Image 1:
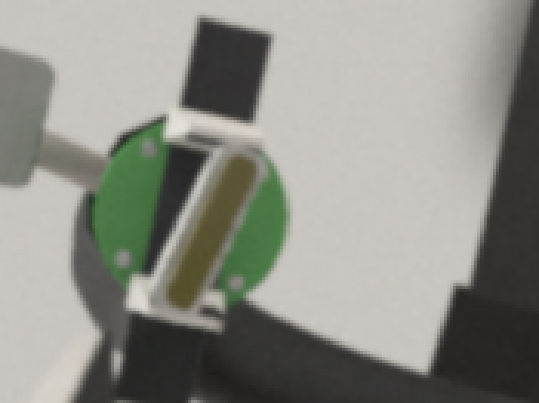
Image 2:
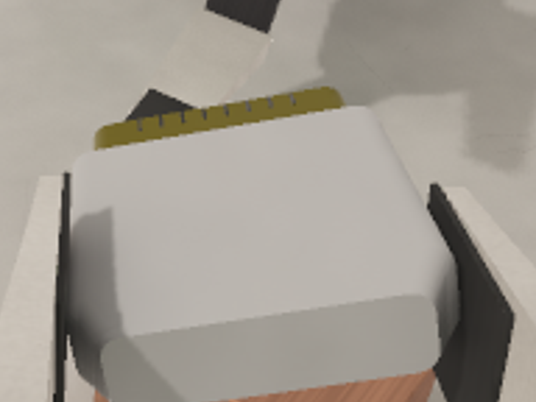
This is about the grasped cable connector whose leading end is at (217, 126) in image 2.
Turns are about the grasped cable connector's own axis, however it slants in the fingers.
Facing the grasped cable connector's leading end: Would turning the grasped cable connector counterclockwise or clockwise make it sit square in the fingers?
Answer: Counterclockwise
